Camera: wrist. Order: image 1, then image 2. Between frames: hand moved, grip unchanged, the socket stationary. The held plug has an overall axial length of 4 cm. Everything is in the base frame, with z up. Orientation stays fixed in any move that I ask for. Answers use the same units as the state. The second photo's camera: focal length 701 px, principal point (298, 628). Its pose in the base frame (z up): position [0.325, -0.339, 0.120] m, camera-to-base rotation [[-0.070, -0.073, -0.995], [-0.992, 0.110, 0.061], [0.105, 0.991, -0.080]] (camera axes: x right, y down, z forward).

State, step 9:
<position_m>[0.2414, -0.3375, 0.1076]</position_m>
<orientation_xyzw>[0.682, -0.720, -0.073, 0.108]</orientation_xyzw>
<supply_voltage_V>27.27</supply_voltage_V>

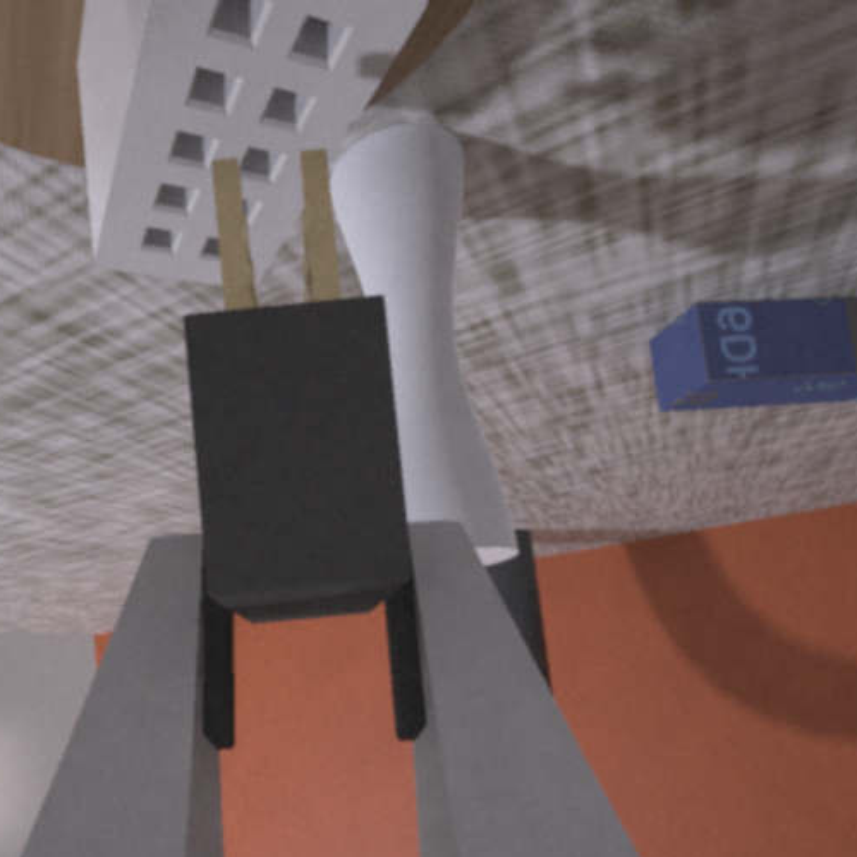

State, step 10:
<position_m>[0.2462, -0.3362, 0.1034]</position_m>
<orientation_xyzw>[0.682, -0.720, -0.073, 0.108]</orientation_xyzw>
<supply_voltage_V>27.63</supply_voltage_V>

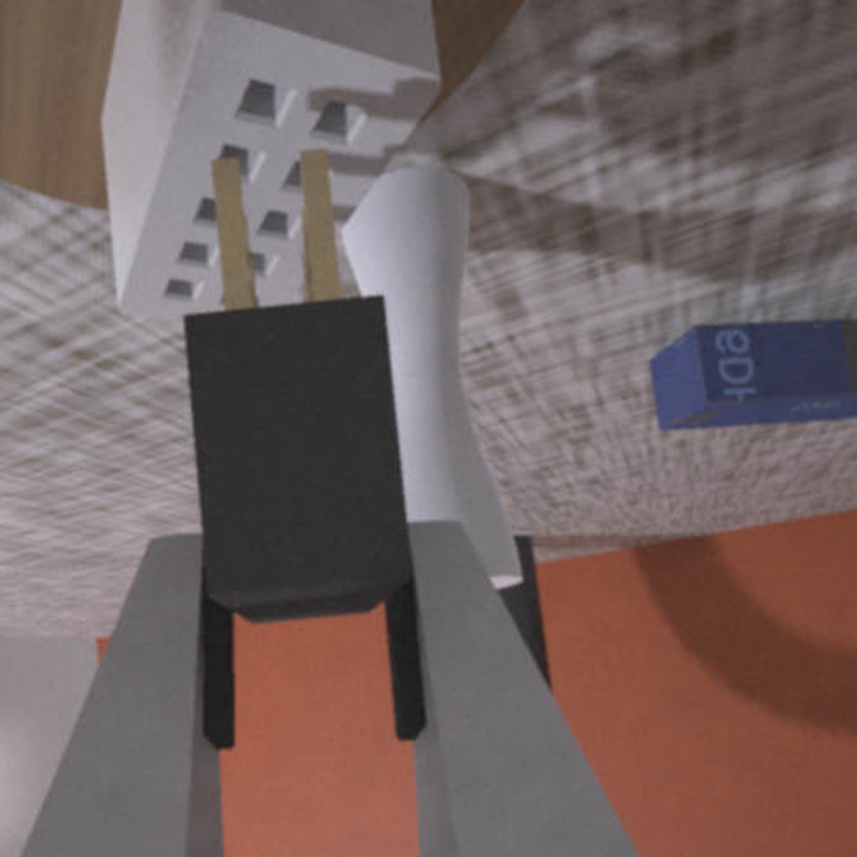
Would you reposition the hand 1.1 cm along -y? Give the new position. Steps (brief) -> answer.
Now at [0.2462, -0.3362, 0.1034]
Move by [0.0000, -0.0110, 0.0000]
x: 0.2462 + 0.0000 = 0.2462
y: -0.3362 - 0.0110 = -0.3472
z: 0.1034 + 0.0000 = 0.1034
Answer: [0.2462, -0.3472, 0.1034]
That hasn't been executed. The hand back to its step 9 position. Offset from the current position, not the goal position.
[-0.0048, -0.0013, 0.0042]
